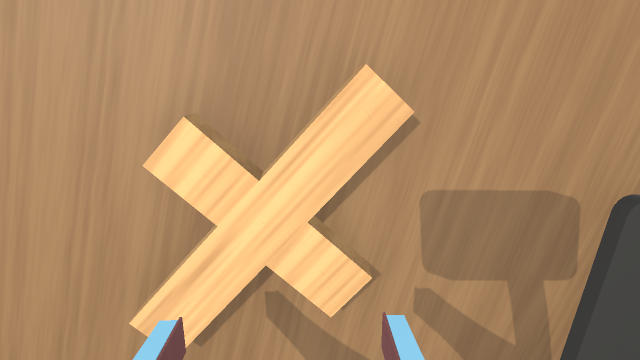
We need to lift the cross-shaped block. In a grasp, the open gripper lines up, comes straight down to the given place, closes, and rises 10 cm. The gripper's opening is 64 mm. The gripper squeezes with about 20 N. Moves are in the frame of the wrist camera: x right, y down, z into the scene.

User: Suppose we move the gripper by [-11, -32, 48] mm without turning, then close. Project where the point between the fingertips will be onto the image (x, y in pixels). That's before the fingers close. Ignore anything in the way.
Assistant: [268, 218]

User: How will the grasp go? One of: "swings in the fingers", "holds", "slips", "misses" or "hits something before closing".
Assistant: holds

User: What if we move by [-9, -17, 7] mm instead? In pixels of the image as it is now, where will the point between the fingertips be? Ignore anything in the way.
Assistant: [259, 275]

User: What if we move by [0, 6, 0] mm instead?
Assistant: [283, 351]

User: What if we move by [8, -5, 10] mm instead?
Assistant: [309, 306]
